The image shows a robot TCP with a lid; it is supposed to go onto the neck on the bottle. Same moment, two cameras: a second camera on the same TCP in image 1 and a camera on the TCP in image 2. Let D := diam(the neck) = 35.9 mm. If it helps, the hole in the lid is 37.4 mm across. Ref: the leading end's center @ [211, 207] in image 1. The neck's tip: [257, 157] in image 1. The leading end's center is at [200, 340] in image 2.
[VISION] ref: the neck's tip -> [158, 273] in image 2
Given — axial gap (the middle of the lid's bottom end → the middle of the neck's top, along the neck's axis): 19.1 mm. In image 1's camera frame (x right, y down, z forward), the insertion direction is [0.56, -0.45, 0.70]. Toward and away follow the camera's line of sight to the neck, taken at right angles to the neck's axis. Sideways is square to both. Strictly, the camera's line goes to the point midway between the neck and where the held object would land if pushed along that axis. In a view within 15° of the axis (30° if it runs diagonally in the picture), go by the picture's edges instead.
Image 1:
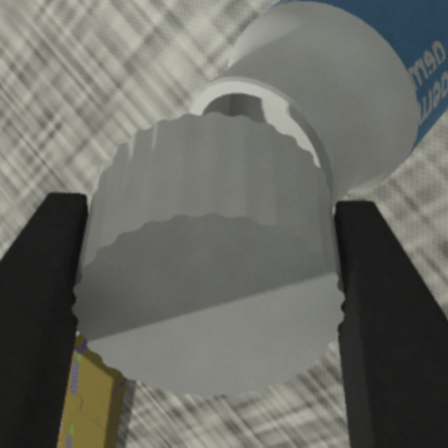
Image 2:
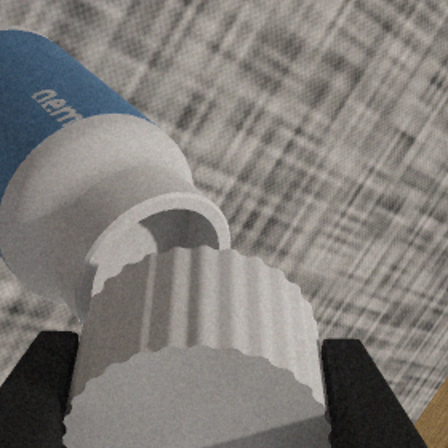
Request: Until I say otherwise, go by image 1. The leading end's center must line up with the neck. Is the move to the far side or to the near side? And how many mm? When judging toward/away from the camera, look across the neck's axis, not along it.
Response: far side, 3 mm

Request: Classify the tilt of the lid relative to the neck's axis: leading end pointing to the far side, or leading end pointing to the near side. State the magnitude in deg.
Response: far side, 19.2°

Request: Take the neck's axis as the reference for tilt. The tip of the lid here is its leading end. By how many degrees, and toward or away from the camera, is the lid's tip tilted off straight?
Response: 19.2 degrees, away from the camera.

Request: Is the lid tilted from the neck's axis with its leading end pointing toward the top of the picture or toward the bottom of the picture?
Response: up

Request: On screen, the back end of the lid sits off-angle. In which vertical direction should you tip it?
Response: Up

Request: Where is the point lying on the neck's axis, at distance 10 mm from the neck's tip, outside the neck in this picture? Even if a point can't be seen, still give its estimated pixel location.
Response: [229, 184]

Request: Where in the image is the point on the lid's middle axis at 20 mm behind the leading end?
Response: [209, 291]

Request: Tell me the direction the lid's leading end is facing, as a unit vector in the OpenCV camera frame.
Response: [0.00, -0.57, 0.82]

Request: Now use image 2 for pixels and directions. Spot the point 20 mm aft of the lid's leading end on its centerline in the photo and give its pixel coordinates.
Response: [198, 422]

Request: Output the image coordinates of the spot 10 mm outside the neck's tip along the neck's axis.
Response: [184, 300]

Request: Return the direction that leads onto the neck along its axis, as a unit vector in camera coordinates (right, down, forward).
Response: [-0.56, -0.49, 0.67]

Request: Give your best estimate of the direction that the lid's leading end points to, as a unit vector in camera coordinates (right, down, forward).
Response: [0.00, -0.57, 0.82]

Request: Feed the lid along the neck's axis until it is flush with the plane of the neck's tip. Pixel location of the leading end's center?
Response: [148, 284]

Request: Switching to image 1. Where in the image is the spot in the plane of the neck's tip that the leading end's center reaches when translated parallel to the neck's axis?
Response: [267, 154]

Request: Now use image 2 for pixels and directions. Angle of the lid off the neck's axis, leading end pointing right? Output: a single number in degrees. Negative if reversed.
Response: 28.2
